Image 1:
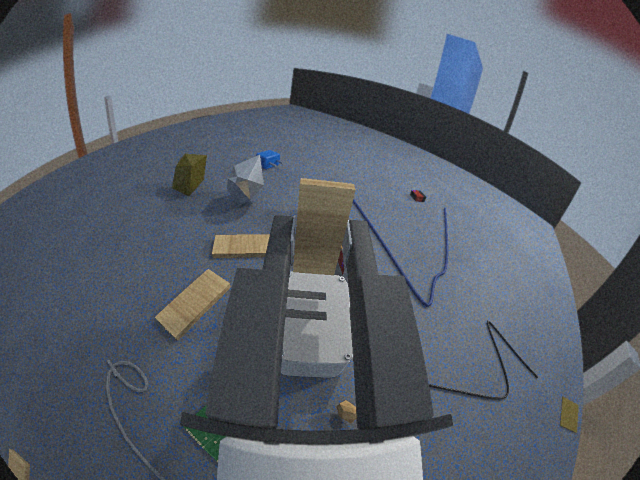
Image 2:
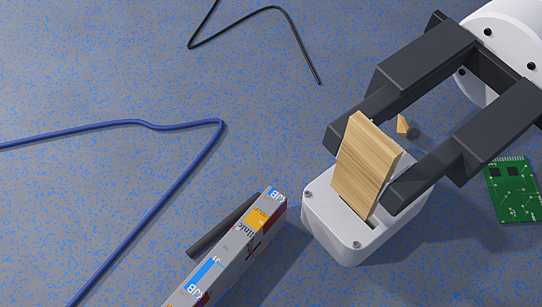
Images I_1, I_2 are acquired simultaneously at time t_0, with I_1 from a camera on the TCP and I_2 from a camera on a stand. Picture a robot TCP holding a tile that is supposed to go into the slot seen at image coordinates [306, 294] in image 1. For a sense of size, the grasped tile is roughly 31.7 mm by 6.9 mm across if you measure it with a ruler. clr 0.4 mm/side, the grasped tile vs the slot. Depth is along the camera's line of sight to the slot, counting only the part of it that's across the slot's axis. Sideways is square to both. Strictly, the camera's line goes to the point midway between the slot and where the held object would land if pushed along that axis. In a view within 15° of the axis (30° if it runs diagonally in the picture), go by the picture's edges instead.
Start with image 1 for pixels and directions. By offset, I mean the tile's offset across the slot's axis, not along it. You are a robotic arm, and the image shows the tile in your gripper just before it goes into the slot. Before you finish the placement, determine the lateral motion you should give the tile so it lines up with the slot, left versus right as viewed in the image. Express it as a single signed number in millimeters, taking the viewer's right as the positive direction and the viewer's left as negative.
-2.2 mm

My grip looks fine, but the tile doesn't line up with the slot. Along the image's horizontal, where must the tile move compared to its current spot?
To the left of it.

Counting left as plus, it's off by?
-2.2 mm

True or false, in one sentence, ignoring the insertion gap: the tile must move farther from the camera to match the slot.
False, it must not move farther from the camera.

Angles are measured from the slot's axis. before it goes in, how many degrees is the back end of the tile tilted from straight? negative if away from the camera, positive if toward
+1.6°

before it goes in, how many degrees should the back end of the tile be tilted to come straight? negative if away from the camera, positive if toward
-1.6°

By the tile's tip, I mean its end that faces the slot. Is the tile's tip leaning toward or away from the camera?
It's leaning away from the camera.
